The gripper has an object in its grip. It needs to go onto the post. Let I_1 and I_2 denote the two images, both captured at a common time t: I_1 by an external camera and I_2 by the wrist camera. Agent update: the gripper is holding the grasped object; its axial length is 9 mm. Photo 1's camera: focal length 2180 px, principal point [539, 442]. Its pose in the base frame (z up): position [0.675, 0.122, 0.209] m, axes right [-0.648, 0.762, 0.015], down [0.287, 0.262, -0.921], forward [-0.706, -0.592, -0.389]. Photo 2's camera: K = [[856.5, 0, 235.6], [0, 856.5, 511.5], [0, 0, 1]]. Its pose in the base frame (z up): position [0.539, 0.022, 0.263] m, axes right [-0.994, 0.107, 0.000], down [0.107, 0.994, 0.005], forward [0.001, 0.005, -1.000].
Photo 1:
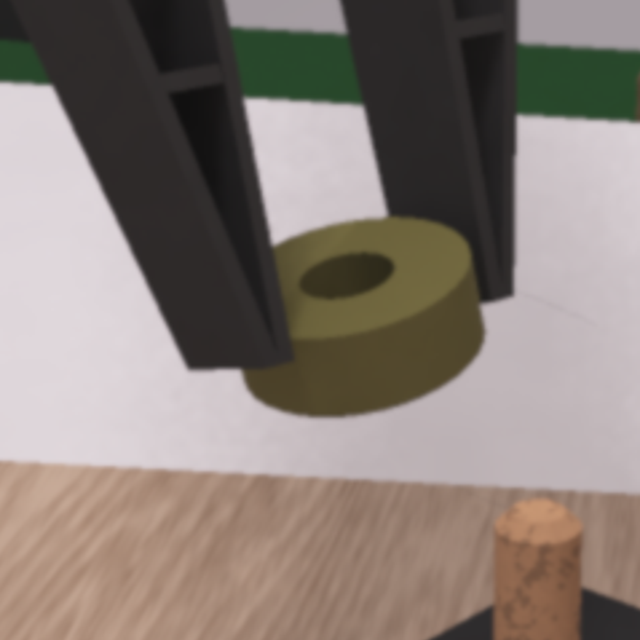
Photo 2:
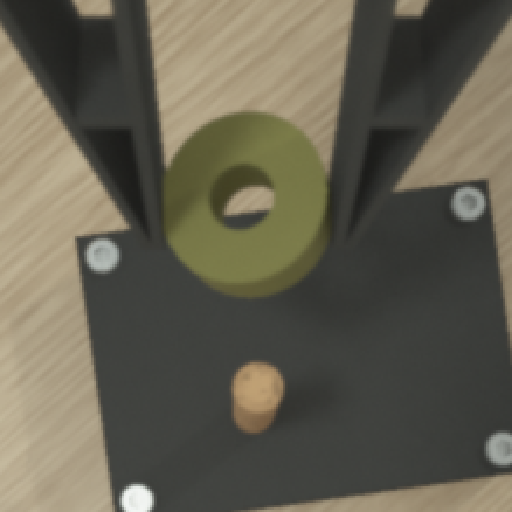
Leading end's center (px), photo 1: [364, 353]
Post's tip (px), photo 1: [538, 510]
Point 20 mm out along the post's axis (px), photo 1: [542, 308]
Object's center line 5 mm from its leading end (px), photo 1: [354, 309]
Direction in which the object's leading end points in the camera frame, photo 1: [0.15, 0.84, 0.52]
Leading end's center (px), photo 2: [254, 217]
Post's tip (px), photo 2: [258, 386]
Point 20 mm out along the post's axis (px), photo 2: [262, 366]
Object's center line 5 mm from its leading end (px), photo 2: [247, 206]
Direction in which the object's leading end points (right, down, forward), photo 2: [0.23, 0.00, 0.97]
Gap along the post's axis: 9 mm
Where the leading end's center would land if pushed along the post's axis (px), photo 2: [253, 236]
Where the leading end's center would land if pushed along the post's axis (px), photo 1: [366, 437]
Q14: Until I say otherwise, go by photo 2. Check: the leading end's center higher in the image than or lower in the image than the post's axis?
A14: Higher
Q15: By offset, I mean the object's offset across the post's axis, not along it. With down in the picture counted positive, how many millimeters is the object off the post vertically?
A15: -24 mm
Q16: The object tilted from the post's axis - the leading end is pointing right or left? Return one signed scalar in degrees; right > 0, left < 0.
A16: 13
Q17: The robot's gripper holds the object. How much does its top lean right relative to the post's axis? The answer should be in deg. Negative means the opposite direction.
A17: -13
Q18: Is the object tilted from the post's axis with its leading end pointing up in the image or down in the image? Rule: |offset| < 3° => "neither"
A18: neither
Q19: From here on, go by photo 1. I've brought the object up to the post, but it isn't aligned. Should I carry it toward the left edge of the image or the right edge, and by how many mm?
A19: The right edge, 17 mm
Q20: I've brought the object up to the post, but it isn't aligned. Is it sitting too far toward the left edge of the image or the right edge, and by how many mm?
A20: The left edge, 17 mm
